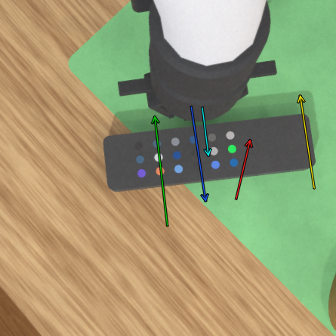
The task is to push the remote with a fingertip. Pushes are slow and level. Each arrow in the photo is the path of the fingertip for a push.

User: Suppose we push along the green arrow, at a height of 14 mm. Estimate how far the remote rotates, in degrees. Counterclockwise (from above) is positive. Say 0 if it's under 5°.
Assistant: -40
